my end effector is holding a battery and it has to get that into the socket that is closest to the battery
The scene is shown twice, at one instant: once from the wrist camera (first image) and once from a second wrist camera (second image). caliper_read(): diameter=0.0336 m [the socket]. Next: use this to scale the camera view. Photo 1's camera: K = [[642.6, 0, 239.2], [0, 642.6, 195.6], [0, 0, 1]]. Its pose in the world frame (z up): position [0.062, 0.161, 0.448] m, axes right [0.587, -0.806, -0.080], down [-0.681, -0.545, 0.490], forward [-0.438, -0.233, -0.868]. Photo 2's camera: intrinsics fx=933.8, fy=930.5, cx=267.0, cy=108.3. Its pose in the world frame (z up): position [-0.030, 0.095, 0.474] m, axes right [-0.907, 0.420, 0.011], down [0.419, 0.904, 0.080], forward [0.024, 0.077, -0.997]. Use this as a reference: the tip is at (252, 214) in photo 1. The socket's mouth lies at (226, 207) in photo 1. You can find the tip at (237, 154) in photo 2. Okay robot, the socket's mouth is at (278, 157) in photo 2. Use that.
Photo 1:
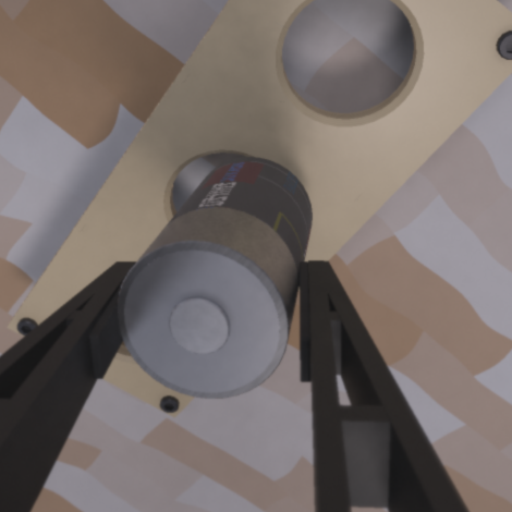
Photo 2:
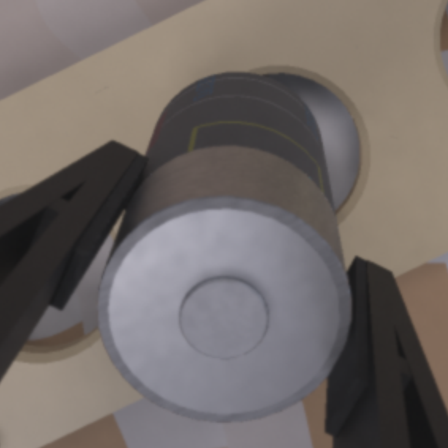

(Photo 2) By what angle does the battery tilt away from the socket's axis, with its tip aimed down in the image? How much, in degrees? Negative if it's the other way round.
-13
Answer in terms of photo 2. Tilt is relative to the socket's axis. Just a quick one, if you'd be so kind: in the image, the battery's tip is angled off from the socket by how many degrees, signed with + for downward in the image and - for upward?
-13°
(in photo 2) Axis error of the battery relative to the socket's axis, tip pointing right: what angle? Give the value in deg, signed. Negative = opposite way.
0
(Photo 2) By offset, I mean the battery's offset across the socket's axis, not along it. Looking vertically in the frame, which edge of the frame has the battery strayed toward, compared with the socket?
The top edge
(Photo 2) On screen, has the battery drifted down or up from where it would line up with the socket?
Up
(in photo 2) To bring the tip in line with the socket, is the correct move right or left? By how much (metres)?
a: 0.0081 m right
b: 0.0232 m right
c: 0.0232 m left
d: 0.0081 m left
a
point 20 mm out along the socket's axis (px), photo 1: (219, 246)
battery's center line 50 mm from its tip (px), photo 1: (213, 297)
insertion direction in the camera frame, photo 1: [0.08, -0.49, 0.87]
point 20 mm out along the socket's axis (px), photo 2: (281, 171)
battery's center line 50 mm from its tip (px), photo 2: (227, 275)
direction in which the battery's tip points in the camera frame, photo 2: [0.00, -0.29, 0.96]
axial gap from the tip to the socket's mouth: 0.0076 m
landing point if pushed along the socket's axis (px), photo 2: (238, 149)
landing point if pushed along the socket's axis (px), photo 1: (254, 201)
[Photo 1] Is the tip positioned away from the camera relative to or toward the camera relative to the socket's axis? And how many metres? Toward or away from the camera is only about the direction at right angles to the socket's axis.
toward, 0.0036 m
